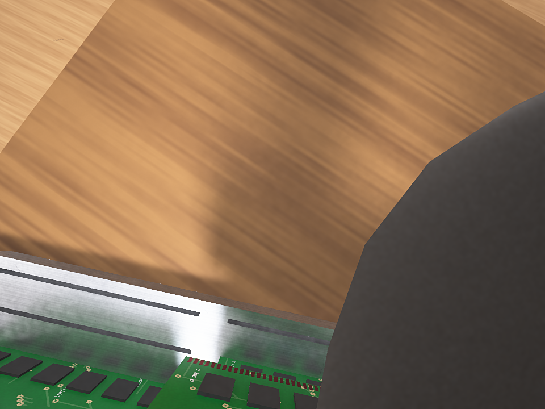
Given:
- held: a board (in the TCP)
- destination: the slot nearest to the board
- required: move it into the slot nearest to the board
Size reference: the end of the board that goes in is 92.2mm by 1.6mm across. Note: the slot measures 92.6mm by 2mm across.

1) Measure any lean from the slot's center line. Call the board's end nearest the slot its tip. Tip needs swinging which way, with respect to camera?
Toward the camera.
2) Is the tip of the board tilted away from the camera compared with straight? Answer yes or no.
yes
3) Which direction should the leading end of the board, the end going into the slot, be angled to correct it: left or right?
right
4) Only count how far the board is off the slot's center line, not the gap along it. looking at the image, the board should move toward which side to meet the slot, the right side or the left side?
the right side
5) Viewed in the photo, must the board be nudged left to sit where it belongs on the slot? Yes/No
No
